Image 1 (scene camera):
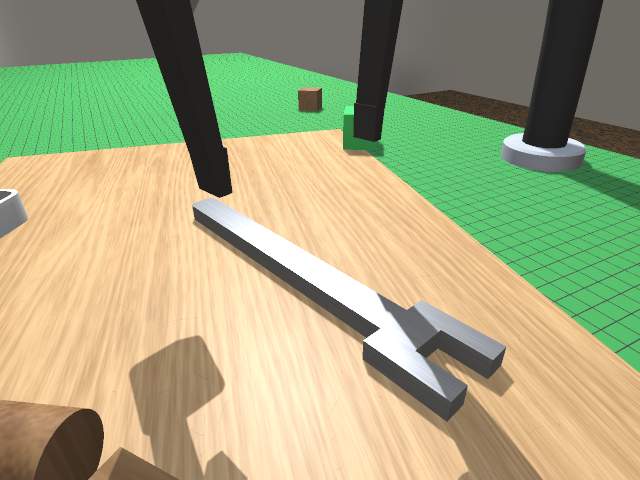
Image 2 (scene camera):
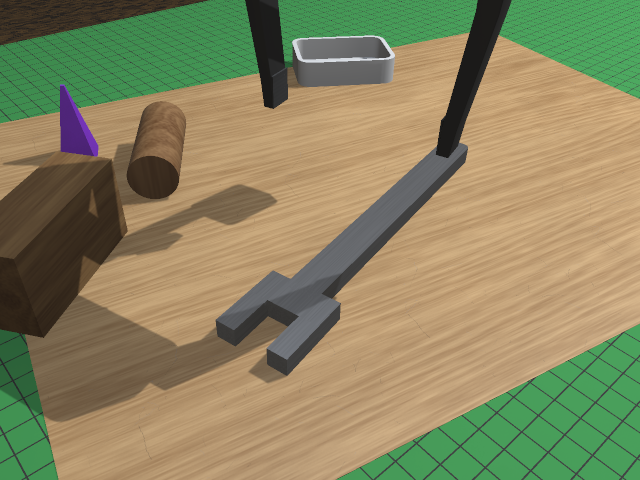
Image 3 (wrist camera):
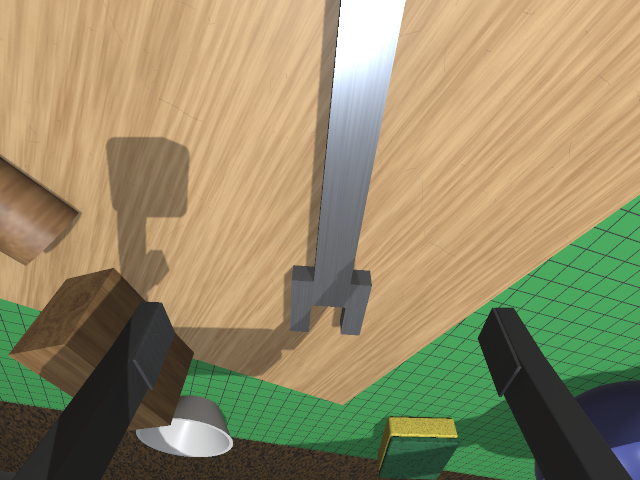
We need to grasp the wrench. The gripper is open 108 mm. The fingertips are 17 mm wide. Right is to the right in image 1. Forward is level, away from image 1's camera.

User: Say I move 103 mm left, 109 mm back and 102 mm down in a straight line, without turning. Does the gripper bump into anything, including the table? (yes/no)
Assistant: yes
